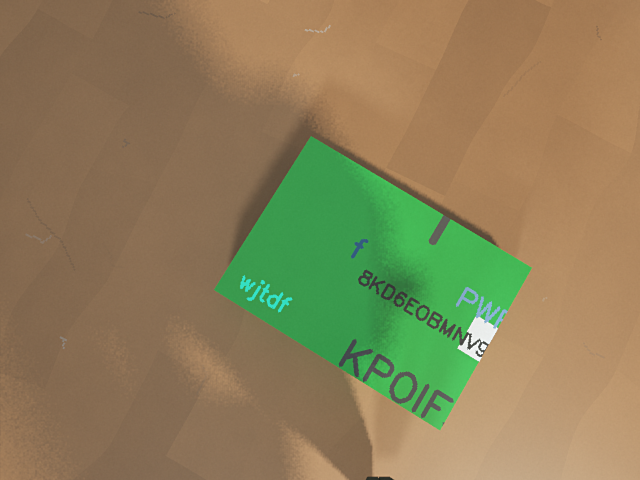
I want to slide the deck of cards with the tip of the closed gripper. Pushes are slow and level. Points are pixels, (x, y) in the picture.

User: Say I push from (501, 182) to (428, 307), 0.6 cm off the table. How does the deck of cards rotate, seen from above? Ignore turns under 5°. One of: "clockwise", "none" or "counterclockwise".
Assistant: clockwise
